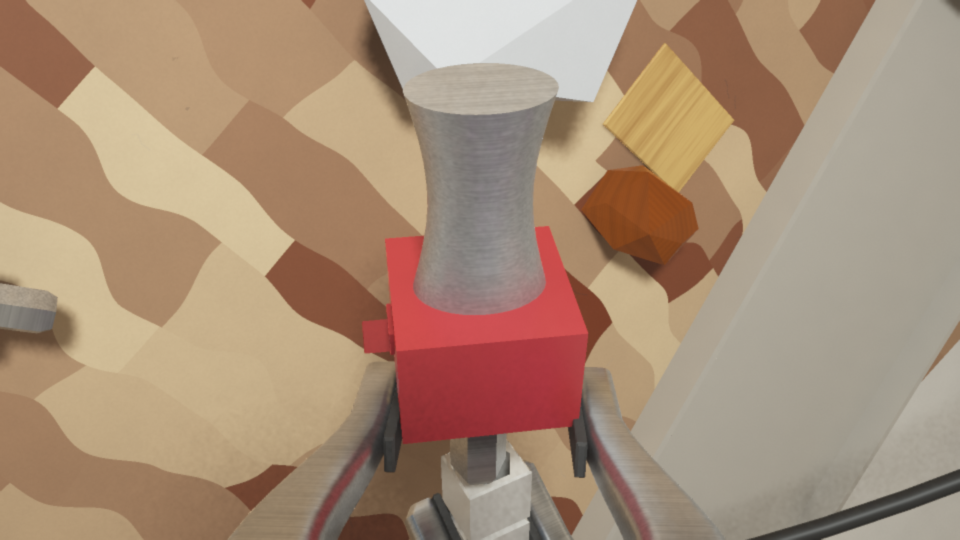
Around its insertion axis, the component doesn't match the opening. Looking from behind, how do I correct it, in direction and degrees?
Counter-clockwise by 20°
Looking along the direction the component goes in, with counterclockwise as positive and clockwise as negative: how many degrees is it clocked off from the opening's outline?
-20°
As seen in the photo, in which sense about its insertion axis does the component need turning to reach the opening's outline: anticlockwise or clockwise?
anticlockwise
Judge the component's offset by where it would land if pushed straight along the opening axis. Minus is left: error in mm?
-1.5 mm
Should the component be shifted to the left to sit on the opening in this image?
No
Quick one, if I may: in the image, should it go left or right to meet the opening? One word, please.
right
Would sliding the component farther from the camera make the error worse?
No
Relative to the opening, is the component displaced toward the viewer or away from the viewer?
Toward the viewer
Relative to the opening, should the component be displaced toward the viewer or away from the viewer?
Away from the viewer
